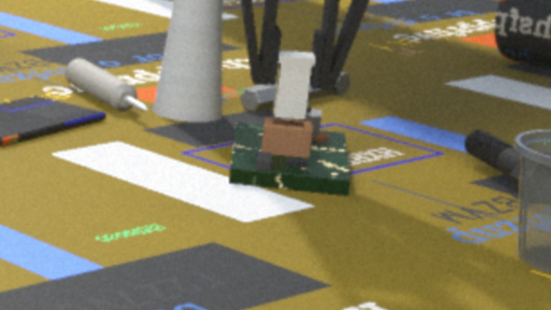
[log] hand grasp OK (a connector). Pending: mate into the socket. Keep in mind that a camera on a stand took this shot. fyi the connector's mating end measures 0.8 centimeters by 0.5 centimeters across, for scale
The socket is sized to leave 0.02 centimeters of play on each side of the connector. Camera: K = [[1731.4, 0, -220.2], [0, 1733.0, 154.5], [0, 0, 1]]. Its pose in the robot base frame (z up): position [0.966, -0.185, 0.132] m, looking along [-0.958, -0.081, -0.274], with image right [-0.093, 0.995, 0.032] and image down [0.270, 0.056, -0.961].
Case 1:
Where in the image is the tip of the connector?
(289, 116)
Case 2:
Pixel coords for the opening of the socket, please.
(288, 123)
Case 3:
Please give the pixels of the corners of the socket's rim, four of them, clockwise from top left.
(272, 119), (303, 122), (303, 126), (272, 123)
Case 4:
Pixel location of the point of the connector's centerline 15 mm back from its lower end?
(295, 64)
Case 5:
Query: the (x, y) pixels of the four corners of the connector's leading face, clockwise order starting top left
(273, 112), (303, 114), (305, 120), (275, 118)
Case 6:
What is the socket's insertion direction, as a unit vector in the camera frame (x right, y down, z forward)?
[-0.03, 0.96, 0.27]
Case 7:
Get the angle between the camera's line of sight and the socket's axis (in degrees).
76°
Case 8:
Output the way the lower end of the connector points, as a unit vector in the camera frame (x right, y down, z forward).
[-0.01, 0.94, 0.33]
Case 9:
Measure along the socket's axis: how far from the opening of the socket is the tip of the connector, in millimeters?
2.4 mm
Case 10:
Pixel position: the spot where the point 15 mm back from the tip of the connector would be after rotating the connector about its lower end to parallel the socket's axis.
(295, 63)
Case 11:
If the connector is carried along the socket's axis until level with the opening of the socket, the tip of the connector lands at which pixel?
(288, 125)
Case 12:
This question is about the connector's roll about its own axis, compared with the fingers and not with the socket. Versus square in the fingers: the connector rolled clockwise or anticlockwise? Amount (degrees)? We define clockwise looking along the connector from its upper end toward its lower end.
Can't tell exactly from this view: probably between 4° clockwise and 25° anticlockwise. I'd look again from closer, or from another side.
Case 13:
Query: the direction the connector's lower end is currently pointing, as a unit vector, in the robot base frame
[-0.06, 0.02, -1.00]
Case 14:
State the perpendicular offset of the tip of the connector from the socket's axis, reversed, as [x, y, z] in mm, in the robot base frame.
[-2.3, 0.4, 0.0]
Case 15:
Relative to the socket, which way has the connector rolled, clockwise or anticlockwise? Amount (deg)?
Can't tell exactly from this view: probably between 18° clockwise and 10° anticlockwise. A closer look or another angle would help.
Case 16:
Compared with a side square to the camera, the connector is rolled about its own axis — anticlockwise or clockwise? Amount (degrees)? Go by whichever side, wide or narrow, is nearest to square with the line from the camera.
Unclear from this view: probably between 2° anticlockwise and 31° anticlockwise. A closer look or another angle would help.
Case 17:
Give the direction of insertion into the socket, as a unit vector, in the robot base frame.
[0.00, 0.00, -1.00]
